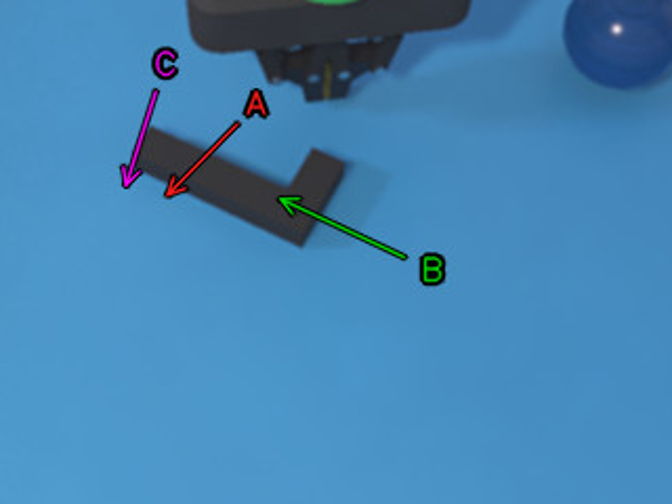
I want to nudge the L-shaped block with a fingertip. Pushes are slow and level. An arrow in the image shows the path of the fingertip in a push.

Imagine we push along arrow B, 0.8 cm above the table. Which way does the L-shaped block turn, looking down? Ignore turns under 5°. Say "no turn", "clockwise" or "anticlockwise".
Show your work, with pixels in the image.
The push goes from [404, 257] to [280, 199].
In the image, it goes mostly left.
The center of mass is at [245, 185].
The push's line passes through the center of mass.
Pushing left, through the center of mass, slides it with almost no turn.
Answer: no turn
